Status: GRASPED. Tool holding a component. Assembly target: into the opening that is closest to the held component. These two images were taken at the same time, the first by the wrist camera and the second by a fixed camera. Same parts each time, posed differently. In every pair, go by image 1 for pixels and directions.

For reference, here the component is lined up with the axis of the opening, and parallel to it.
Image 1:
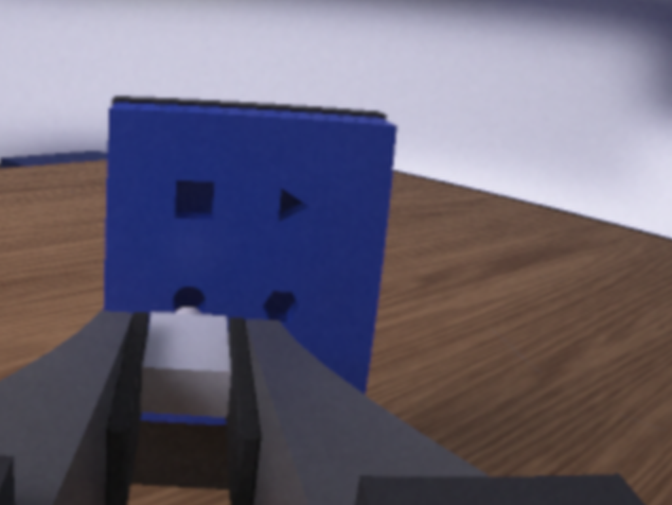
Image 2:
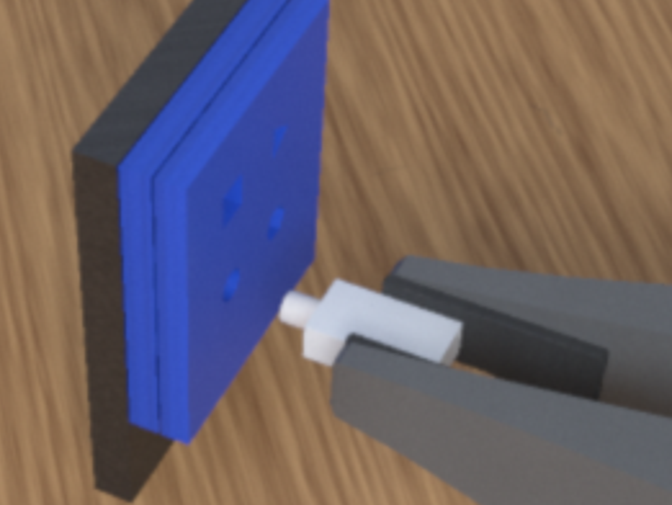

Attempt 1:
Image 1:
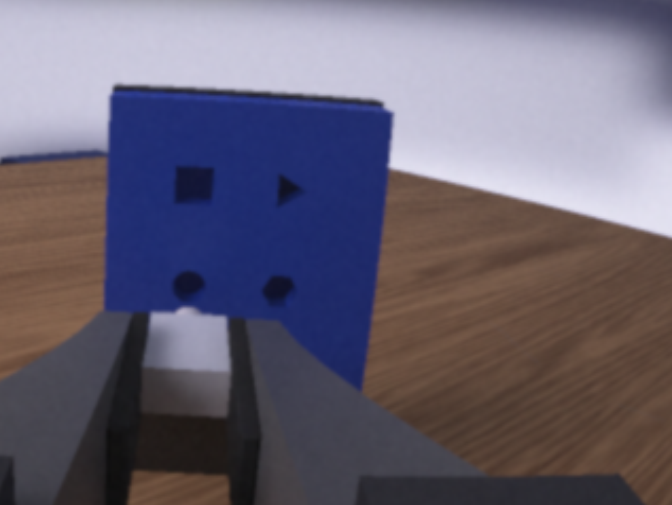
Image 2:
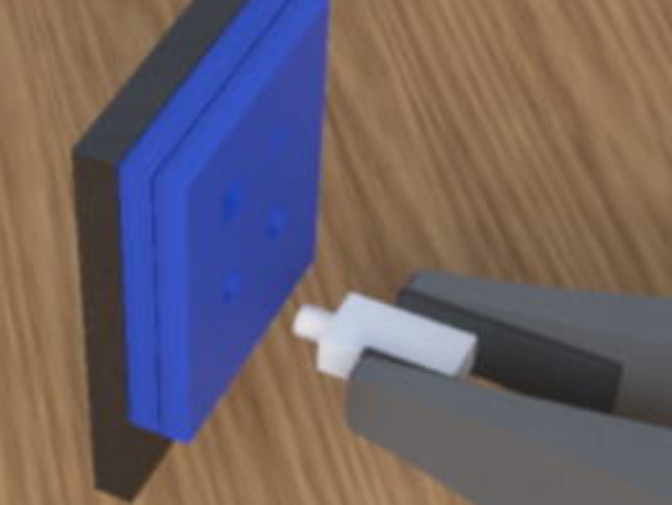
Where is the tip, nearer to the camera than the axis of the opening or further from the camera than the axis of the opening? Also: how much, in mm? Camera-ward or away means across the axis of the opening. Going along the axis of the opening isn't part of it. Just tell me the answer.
further, 1.9 mm
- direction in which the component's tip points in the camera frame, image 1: [0.06, -0.27, 0.96]

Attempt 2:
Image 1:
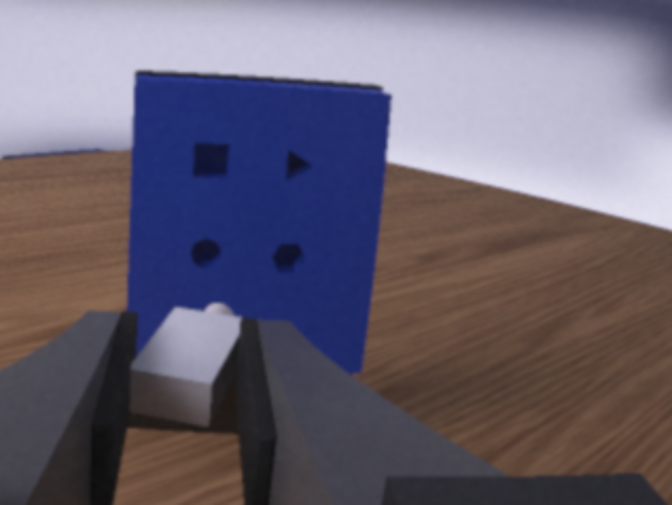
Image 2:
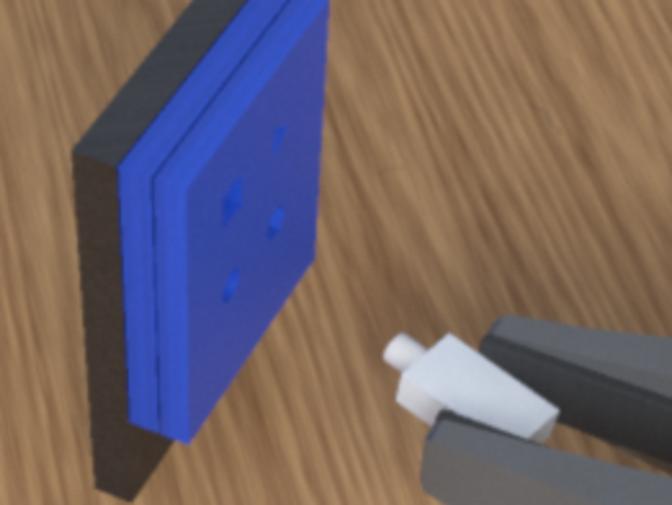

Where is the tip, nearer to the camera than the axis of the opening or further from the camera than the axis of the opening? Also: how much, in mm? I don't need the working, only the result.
further, 3.1 mm
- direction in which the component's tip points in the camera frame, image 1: [0.33, -0.33, 0.88]

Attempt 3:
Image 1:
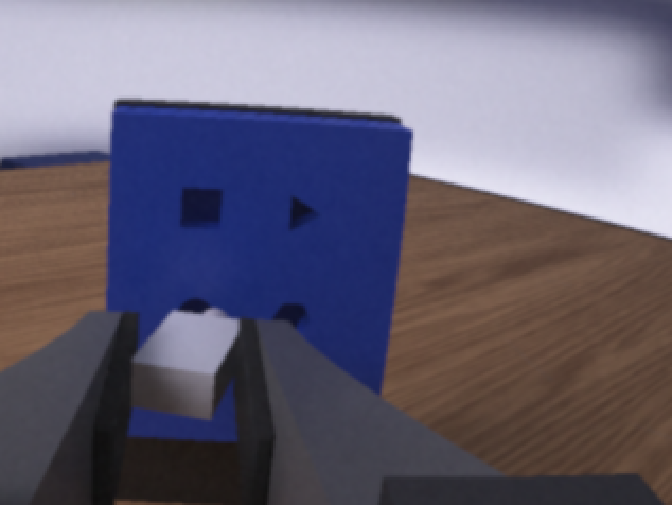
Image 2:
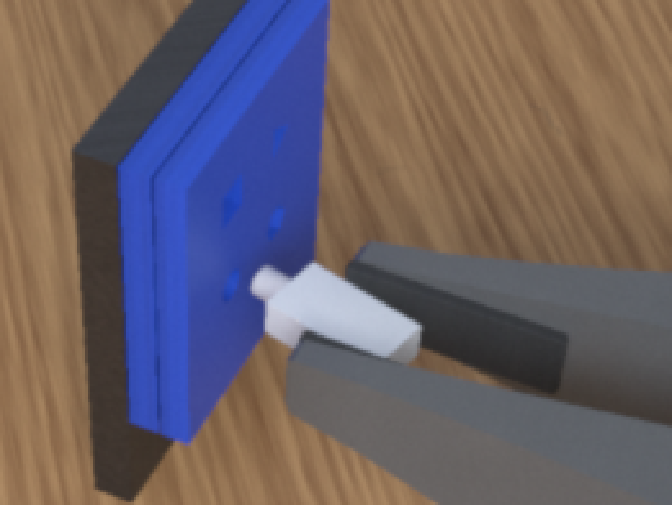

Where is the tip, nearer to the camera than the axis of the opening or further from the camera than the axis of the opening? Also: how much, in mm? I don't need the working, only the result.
further, 0.2 mm
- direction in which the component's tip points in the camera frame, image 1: [0.30, -0.26, 0.92]

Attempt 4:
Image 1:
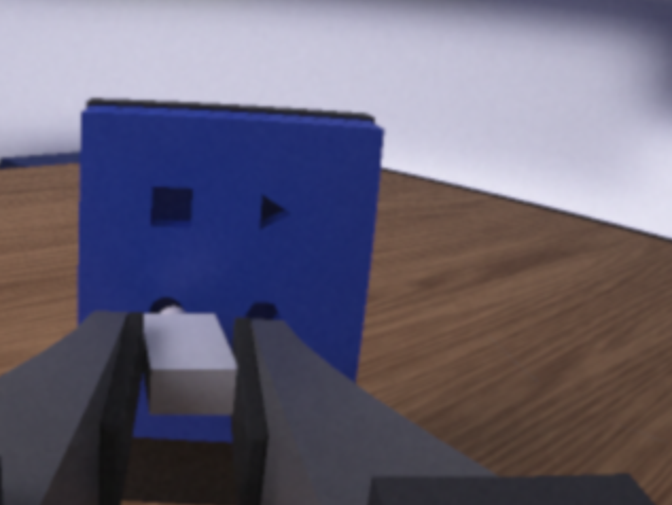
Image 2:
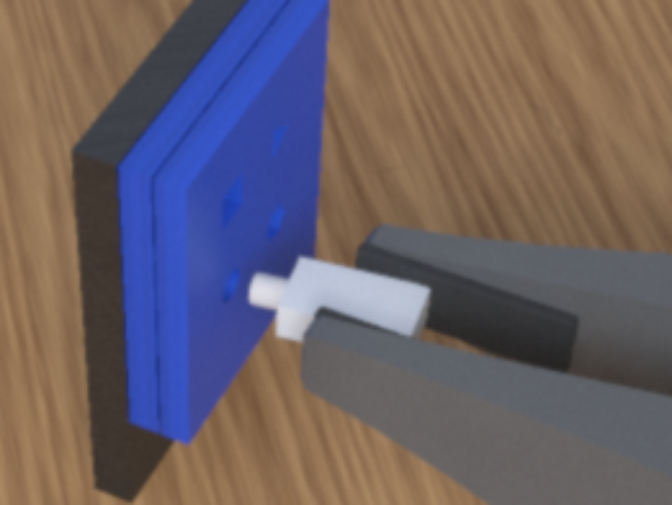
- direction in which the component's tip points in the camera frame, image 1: [-0.07, -0.28, 0.96]
